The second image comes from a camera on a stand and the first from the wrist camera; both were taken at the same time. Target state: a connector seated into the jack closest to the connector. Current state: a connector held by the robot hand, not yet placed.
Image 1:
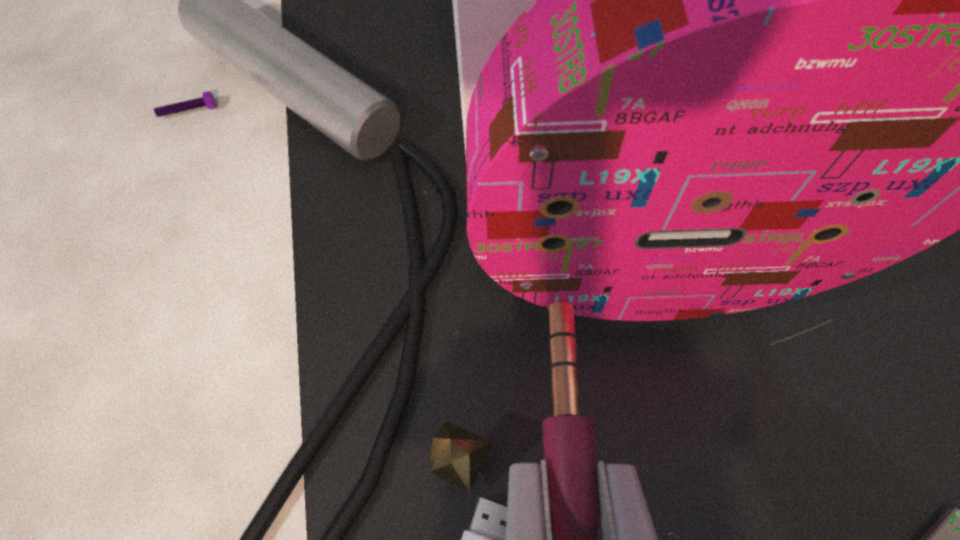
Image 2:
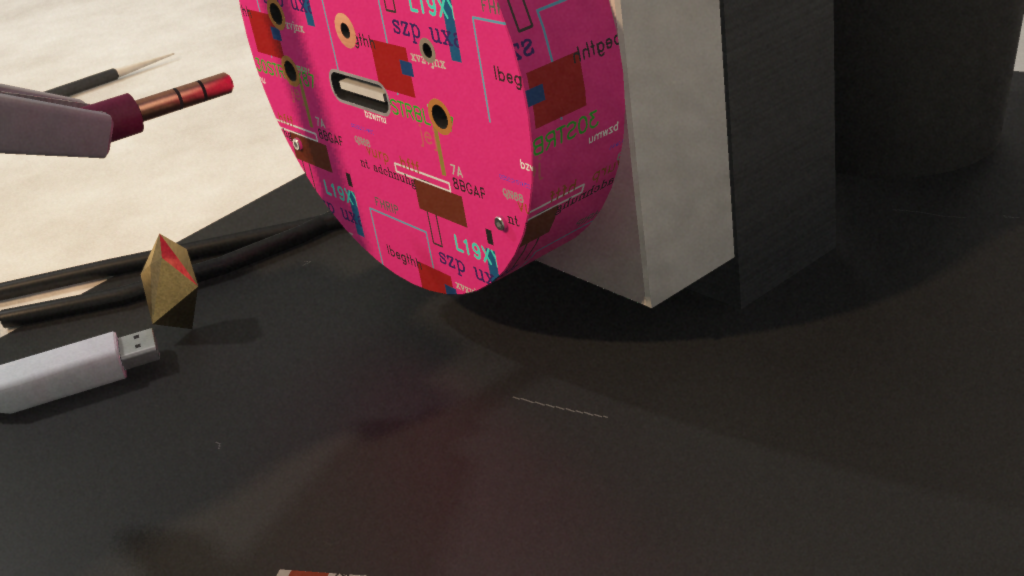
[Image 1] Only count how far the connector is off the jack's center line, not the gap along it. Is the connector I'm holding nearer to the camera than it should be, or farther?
It's nearer than it should be.

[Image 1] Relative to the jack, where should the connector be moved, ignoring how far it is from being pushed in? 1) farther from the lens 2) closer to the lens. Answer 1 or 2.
1

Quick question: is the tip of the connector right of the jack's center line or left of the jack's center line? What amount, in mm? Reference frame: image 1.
0.3 mm right

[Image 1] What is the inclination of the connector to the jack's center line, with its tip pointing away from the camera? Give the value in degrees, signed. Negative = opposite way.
2

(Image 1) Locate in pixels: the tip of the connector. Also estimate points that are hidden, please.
x=560, y=304

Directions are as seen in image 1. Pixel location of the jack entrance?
x=553, y=243

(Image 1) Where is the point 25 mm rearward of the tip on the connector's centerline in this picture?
x=566, y=400

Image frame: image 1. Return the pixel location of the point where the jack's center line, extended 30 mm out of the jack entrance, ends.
x=563, y=345

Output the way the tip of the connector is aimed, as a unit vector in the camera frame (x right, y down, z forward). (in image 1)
[0.02, -0.87, 0.49]

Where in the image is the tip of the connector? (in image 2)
x=230, y=81

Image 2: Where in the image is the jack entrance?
x=290, y=71

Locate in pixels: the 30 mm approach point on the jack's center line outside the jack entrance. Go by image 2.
x=203, y=104

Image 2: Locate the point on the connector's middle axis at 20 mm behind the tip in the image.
x=167, y=102

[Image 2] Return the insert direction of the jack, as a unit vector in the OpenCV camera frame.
[0.75, -0.42, 0.51]

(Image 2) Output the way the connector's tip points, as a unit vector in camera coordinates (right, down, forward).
[0.78, -0.38, 0.50]

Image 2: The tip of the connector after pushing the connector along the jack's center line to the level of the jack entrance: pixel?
x=287, y=60

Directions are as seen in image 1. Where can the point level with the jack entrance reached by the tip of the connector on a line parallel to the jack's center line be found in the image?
x=554, y=237

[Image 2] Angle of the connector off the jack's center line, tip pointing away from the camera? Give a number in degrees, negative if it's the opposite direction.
-1

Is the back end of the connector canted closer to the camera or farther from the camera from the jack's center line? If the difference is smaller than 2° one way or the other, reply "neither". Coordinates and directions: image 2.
neither

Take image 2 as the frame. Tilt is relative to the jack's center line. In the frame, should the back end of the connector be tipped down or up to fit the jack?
down

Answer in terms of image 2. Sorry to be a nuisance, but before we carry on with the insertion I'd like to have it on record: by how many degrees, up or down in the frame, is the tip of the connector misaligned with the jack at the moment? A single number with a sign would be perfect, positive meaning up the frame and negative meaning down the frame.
-2°
